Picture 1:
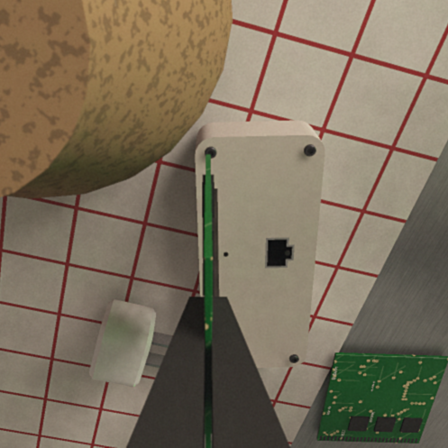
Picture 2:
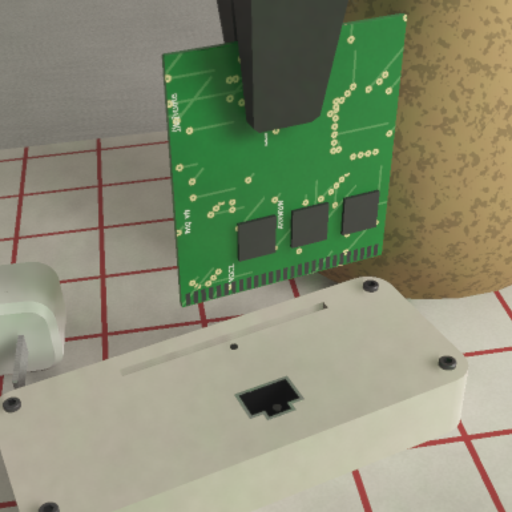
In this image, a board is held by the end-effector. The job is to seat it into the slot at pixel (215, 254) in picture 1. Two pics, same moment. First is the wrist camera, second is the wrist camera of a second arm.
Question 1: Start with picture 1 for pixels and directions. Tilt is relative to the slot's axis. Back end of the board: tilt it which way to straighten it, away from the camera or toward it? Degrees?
Away from the camera, 2°
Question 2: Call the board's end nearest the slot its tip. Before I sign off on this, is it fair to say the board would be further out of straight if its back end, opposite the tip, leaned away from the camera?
No
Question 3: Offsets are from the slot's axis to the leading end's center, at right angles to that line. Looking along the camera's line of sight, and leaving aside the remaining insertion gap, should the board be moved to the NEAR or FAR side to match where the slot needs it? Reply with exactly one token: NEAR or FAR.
FAR
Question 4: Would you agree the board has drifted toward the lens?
Yes
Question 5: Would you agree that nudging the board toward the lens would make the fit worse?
Yes
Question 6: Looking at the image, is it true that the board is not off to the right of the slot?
Yes
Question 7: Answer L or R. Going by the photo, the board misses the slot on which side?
L
